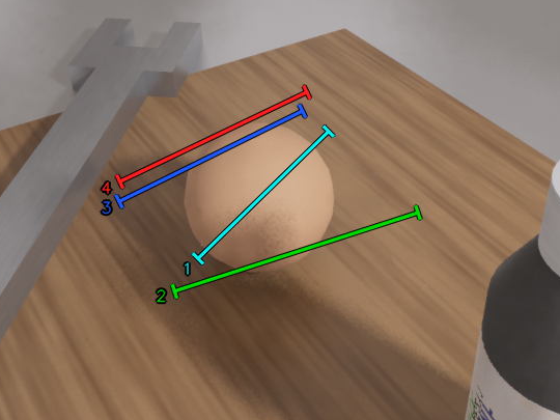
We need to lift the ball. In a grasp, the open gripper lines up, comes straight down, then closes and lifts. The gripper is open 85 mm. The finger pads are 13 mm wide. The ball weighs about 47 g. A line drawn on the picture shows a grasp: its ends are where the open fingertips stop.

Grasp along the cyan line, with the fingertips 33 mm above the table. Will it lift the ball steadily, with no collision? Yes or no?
Yes
